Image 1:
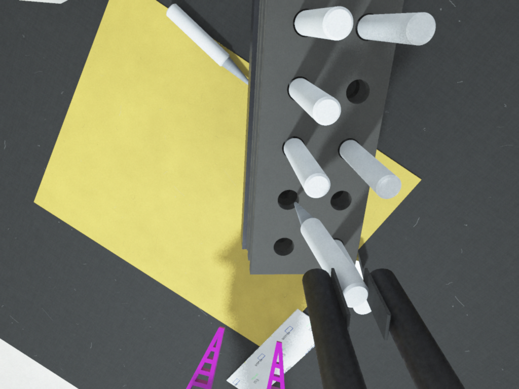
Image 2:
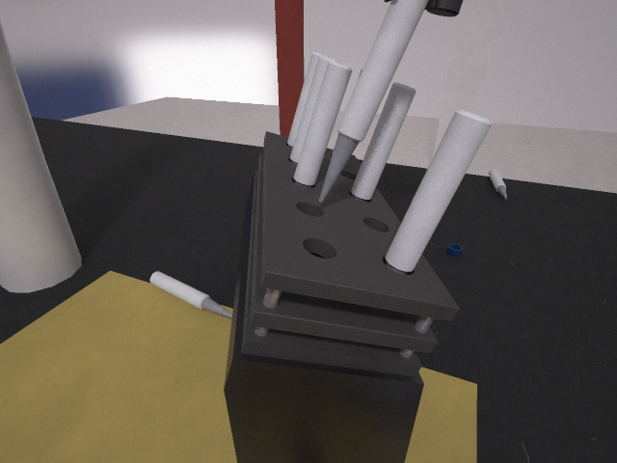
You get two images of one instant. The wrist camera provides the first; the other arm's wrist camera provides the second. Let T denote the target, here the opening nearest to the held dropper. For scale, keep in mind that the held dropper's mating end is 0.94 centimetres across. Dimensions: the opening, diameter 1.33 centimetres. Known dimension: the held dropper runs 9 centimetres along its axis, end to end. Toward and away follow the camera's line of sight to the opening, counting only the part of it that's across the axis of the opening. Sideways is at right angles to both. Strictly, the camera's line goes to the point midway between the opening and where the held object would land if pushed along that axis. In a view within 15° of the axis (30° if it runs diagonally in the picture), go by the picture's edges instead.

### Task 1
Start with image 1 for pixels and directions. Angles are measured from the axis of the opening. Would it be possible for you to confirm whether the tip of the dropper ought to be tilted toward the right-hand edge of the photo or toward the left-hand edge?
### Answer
It ought to be tilted toward the right-hand edge.

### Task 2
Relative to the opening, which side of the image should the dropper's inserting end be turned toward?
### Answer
Right

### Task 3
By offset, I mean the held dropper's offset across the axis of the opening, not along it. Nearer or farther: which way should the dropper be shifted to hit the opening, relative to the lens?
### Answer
Nearer

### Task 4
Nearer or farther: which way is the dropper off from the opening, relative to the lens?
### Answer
Farther

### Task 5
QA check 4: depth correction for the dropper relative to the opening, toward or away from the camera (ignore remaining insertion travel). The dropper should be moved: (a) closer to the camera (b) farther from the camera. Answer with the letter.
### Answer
a

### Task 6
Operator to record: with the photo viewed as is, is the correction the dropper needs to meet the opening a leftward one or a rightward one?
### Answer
Leftward

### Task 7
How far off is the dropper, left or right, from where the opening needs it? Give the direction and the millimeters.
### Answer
3.0 mm right

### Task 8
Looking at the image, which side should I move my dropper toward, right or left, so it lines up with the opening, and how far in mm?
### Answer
Left, 3.0 mm
